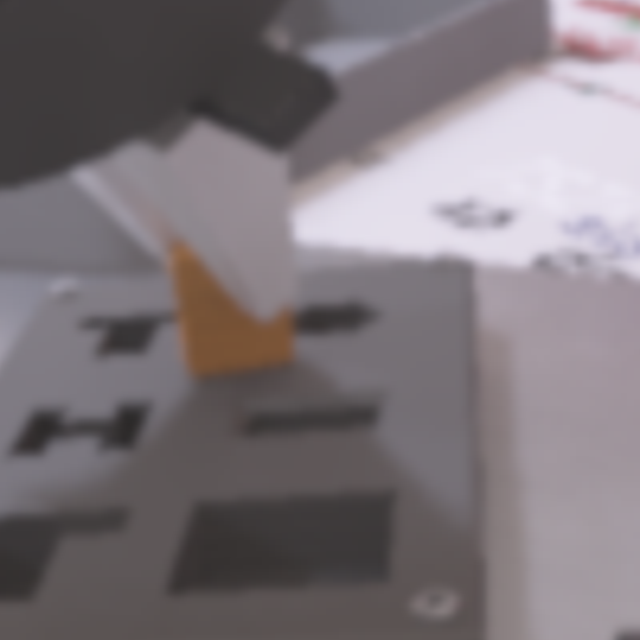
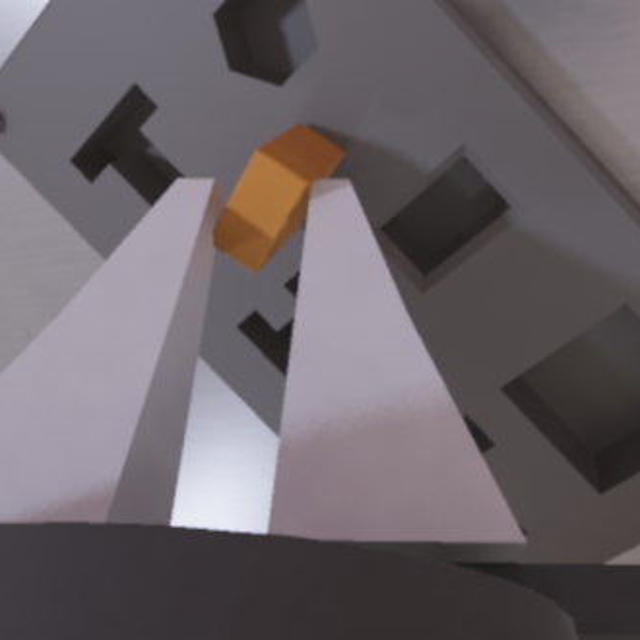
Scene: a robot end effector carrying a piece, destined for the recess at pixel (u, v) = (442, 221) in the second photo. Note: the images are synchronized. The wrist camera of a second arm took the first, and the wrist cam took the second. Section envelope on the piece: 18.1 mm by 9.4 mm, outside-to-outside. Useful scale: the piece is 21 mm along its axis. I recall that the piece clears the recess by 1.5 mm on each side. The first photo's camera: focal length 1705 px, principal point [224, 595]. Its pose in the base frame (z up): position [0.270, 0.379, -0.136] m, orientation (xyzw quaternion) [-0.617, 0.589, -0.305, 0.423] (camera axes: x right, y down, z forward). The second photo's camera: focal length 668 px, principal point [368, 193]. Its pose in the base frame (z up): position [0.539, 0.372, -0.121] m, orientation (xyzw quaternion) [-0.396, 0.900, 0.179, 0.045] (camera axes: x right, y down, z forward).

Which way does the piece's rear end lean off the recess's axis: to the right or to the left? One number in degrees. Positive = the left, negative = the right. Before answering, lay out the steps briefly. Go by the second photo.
Leading end at [299, 177]
20 mm back along its center line: [258, 211]
If it were straight, that would be at [258, 211]
The difference has a component of 0.0 px to the left
At about 6.14 px/mm, that's 0.0 / 6.14 = 0.0 mm
Its rear end leans asin(0.0 / 20) = 0° that way
Answer: 0

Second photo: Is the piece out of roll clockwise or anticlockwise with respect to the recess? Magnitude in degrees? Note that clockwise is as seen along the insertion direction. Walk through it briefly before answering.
Across its leading end, its midline runs from [278, 163] to [321, 191]
Matched to the recess, that would run from [281, 158] to [317, 196]
So it's rolled about 14° anticlockwise
Answer: 14° anticlockwise

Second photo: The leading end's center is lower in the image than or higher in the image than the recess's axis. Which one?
Higher

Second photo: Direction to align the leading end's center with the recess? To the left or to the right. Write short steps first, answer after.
Leading end at [299, 177], recess at [442, 221]
Gap along the axis ≈ 1.1 mm
Pushed straight in, it lands at [301, 175]
Its miss has a component of 141.5 px to the left
Scale that way ≈ 5.42 px/mm
Offset = 141.5 / 5.42 = 26.1 mm
Answer: Right

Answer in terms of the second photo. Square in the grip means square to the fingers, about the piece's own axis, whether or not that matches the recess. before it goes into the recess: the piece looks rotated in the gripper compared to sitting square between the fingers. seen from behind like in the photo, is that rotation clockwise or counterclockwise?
clockwise
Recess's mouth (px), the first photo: [310, 412]
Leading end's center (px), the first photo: [239, 361]
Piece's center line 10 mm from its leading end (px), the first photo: [232, 305]
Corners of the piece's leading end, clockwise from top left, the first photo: [183, 361], [286, 345], [296, 362], [189, 379]
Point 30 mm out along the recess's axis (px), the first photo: [290, 226]
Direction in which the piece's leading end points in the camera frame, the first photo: [0.12, 0.88, 0.46]
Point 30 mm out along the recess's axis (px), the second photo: [416, 293]
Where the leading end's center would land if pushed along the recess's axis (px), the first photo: [239, 367]

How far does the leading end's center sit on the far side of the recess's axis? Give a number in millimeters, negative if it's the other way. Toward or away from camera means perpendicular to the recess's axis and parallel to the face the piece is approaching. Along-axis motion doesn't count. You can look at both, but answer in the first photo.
24.8

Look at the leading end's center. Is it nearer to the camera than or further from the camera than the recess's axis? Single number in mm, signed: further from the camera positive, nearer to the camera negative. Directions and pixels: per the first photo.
24.8
